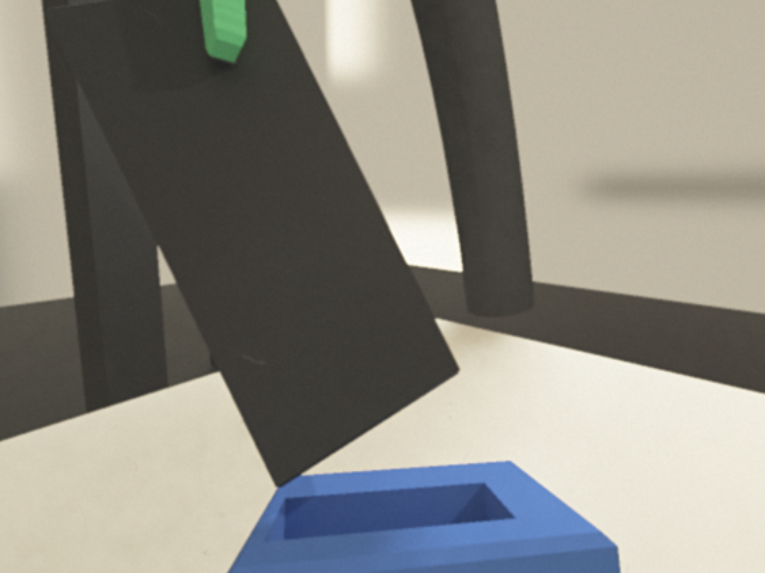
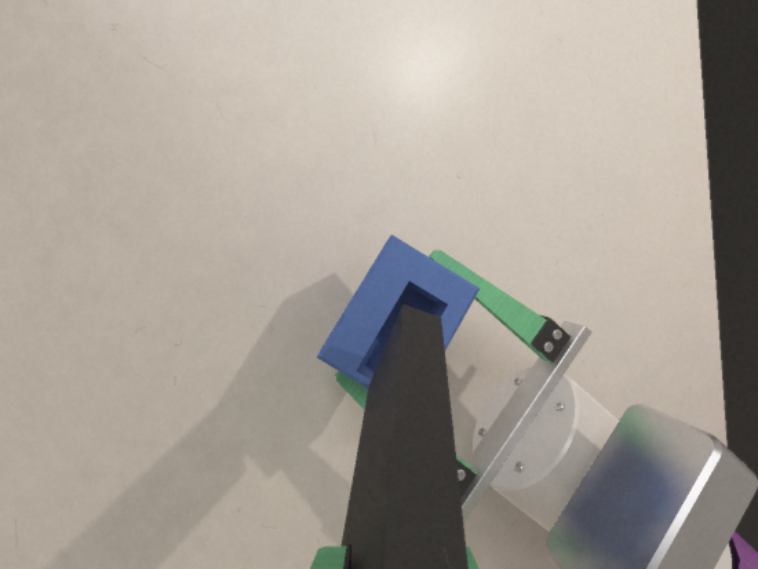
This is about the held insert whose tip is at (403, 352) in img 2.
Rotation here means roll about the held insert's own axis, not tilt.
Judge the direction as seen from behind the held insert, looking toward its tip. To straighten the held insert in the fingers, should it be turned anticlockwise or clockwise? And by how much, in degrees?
21° anticlockwise
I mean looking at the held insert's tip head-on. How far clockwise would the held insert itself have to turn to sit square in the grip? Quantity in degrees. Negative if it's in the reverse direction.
+21
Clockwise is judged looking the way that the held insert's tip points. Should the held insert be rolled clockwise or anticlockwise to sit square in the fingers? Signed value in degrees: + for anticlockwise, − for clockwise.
+21
